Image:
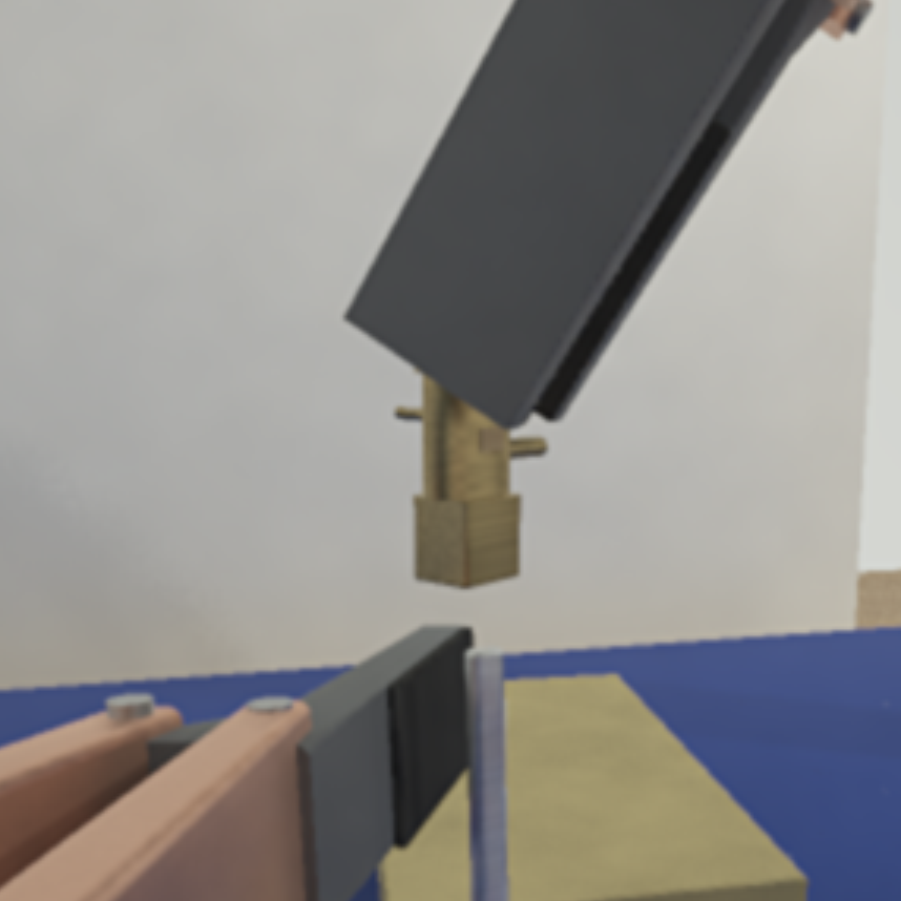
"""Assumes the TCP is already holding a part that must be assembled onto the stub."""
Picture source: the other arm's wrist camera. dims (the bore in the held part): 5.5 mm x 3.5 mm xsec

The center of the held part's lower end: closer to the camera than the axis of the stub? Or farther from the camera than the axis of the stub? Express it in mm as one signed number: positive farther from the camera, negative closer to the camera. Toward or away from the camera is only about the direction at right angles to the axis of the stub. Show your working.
Leading end at [467, 578], stub at [484, 649]
Gap along the axis ≈ 8.3 mm
Pushed straight on, it lands at [469, 642]
Its miss has a component of 6.6 px farther from the camera
Scale that way ≈ 1.79 px/mm
Offset = 6.6 / 1.79 = 3.7 mm
=> +3.7

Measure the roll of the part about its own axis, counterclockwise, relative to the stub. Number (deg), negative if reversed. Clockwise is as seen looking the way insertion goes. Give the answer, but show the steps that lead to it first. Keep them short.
Across its leading end, its midline runs from [441, 573] to [495, 583]
Matched to the stub, that would run from [450, 571] to [486, 584]
So it's rolled about 19° counterclockwise
=> +19

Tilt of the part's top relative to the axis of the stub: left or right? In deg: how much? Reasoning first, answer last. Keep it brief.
Leading end at [467, 578]
20 mm back along its center line: [467, 415]
If it were straight, that would be at [463, 414]
The difference has a component of 4.0 px right
At about 8.38 px/mm, that's 4.0 / 8.38 = 0.5 mm
Its top leans asin(0.5 / 20) = 1° that way, so its leading end points left
=> 1° right

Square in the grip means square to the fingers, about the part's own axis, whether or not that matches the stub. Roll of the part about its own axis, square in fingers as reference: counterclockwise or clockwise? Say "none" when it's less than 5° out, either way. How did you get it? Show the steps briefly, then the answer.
Across its leading end, its midline runs from [441, 573] to [495, 583]
Square in the fingers, that would run from [434, 575] to [502, 580]
So it's rolled about 24° clockwise
=> clockwise

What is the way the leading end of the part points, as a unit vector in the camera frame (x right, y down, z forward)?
[-0.04, 0.96, 0.27]

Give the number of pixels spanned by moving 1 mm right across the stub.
8.1
